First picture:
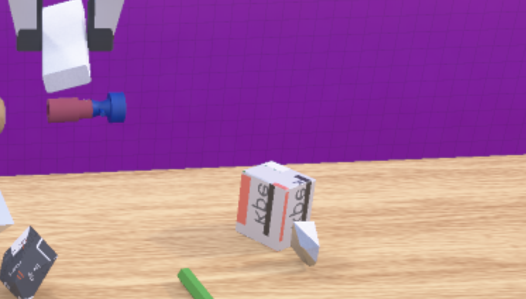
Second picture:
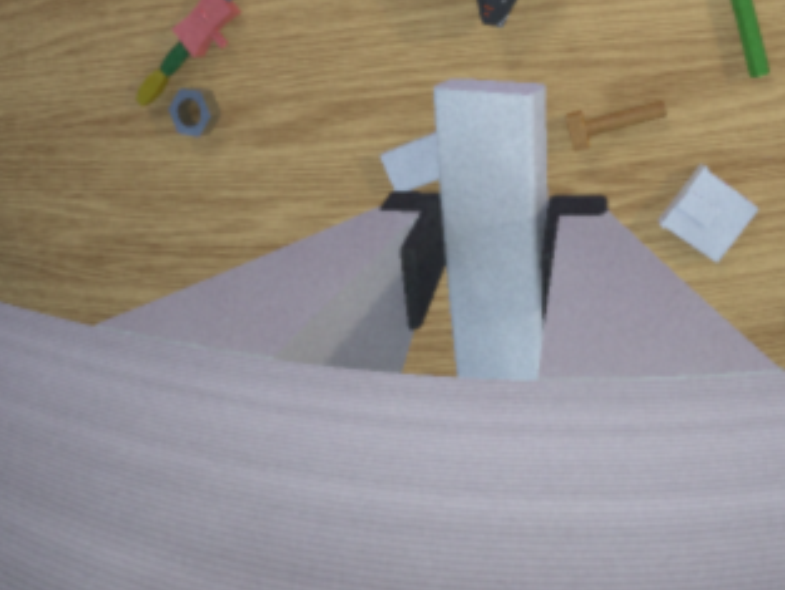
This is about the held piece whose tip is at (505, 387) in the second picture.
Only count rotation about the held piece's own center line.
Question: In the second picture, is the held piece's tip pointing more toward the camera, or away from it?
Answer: away
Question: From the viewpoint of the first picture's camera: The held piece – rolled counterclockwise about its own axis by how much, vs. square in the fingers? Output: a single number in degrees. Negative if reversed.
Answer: 15
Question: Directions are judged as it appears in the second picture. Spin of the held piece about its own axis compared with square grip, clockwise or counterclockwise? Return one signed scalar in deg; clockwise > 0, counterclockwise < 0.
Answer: 15
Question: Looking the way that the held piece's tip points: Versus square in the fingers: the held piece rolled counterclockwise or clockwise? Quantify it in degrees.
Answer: clockwise, 15°
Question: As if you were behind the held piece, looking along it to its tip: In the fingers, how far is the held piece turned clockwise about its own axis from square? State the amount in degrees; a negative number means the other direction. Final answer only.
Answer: 15
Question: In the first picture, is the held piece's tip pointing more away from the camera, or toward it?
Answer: toward
